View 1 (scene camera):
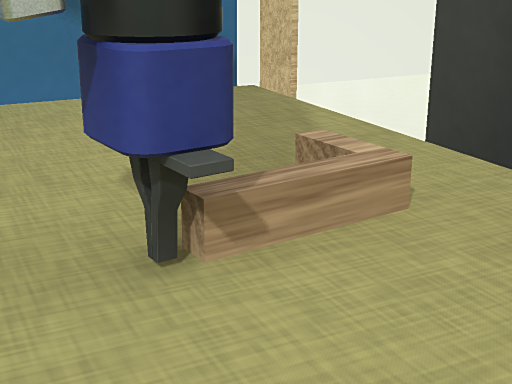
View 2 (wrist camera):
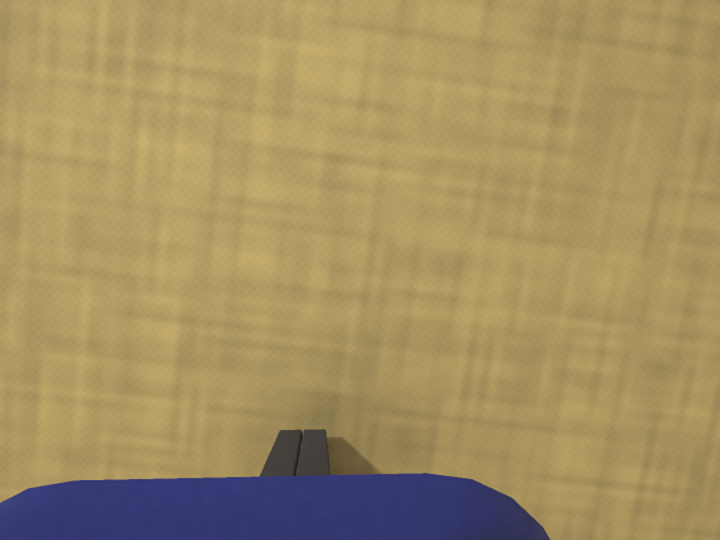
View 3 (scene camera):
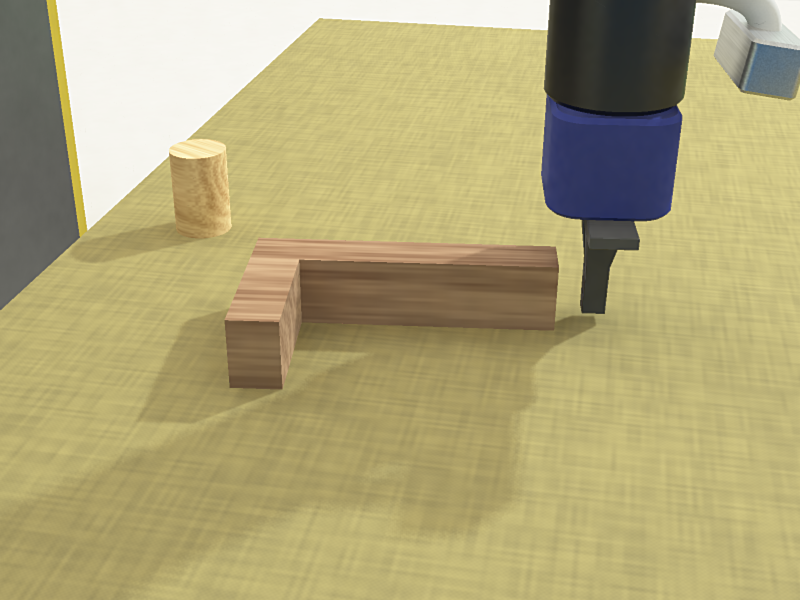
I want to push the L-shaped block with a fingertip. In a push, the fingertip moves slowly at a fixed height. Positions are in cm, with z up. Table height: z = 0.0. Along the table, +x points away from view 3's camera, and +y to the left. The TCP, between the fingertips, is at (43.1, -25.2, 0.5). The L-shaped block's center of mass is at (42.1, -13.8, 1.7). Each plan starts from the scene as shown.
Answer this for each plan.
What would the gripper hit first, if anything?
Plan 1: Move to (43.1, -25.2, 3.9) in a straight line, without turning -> Nothing
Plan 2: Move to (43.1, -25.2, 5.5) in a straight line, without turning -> Nothing
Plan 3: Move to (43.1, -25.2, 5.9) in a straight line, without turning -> Nothing
